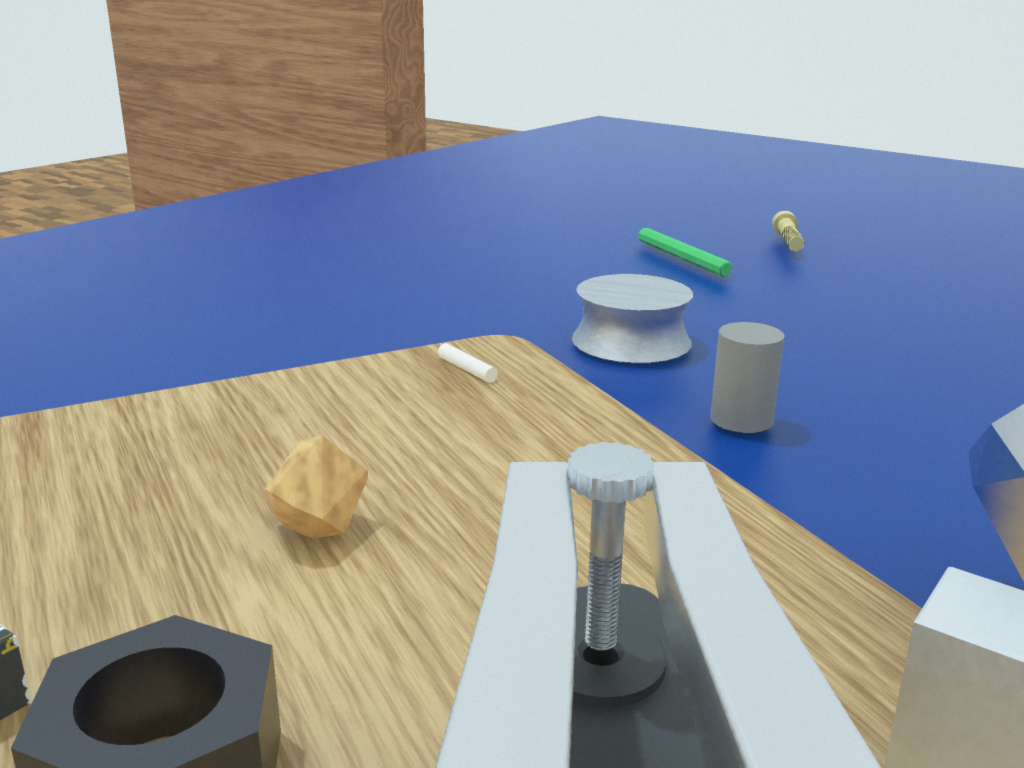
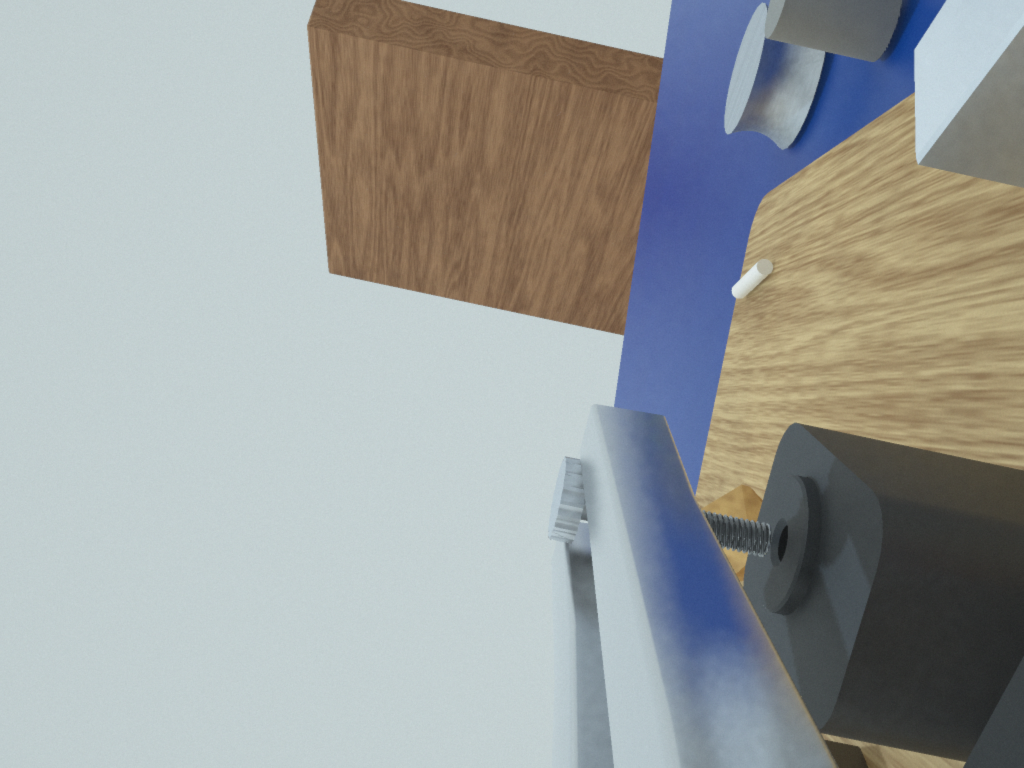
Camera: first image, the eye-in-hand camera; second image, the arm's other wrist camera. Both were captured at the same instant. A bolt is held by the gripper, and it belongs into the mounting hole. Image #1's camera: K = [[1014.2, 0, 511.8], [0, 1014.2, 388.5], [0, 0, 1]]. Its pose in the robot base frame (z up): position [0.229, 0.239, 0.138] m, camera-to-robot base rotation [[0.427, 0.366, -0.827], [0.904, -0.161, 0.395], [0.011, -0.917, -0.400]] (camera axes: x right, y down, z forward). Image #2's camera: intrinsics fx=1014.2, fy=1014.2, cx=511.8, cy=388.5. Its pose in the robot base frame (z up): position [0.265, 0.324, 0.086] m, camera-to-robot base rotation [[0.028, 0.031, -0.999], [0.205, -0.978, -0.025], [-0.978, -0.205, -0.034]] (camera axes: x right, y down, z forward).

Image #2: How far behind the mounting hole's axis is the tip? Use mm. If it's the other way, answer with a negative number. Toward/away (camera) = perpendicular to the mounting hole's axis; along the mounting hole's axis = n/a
0.0
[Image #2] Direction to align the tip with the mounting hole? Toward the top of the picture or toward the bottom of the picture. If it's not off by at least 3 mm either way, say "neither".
neither
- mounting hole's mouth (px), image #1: (600, 650)
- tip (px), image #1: (600, 640)
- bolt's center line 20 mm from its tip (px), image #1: (607, 527)
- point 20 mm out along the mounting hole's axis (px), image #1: (607, 538)
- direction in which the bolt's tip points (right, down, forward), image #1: [-0.01, 0.92, 0.40]
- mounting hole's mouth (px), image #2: (779, 542)
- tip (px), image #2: (766, 540)
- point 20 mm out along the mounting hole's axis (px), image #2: (643, 514)
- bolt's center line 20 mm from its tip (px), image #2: (630, 512)
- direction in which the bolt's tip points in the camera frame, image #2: [0.98, 0.20, 0.03]
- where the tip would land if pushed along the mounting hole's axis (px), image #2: (779, 543)
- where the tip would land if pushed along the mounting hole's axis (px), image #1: (600, 651)
